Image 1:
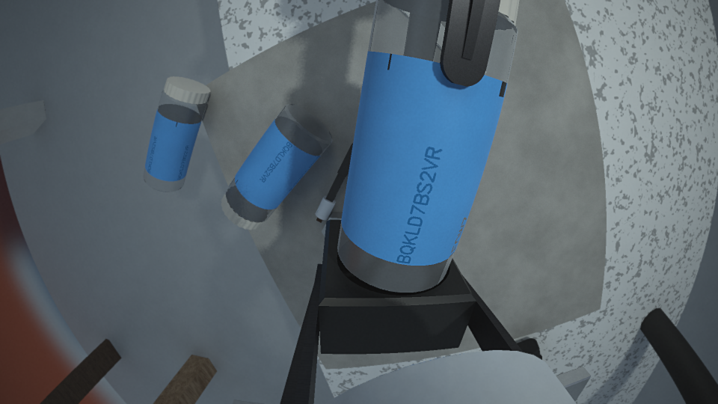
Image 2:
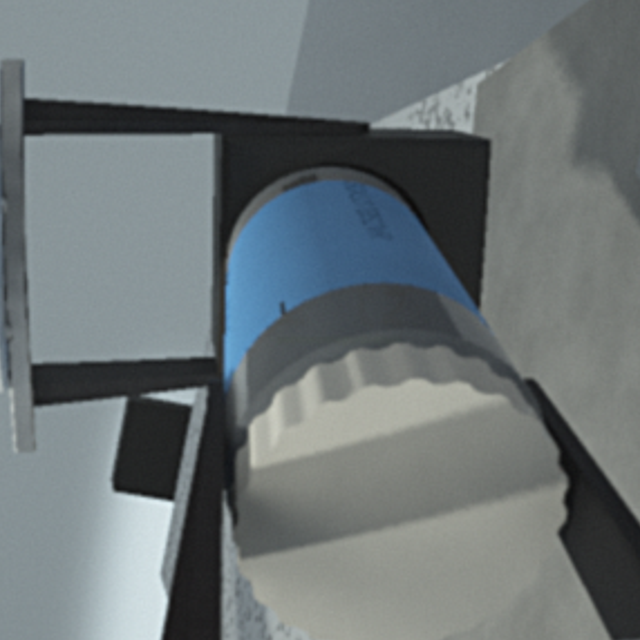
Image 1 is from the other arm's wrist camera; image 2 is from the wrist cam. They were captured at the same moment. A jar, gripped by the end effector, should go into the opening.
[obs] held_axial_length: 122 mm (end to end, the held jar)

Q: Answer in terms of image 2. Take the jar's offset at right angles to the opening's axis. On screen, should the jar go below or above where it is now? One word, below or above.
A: below
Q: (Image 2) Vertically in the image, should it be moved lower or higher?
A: Lower
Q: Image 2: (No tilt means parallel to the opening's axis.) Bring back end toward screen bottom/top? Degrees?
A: Toward screen top, 6°
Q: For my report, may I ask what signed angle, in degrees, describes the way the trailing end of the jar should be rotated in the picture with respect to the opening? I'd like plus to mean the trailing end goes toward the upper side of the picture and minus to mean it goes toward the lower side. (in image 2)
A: +6°
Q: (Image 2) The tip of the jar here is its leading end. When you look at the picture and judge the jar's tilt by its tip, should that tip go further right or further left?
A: The tip should go further left.
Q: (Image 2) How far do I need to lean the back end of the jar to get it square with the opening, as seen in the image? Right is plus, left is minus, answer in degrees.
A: 5°
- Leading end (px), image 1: (392, 256)
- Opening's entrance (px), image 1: (394, 258)
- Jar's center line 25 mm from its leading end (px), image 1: (404, 211)
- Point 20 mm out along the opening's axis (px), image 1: (398, 222)
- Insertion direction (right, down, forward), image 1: [-0.04, 0.92, 0.38]
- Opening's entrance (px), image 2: (335, 263)
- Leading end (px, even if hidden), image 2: (326, 261)
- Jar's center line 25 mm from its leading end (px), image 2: (336, 294)
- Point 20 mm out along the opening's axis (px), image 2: (349, 281)
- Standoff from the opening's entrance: 3 mm
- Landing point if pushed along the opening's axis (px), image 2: (323, 258)
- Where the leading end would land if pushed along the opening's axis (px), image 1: (391, 262)
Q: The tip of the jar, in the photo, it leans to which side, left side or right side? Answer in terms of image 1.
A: left
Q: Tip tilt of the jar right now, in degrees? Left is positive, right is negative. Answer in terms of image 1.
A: +7°
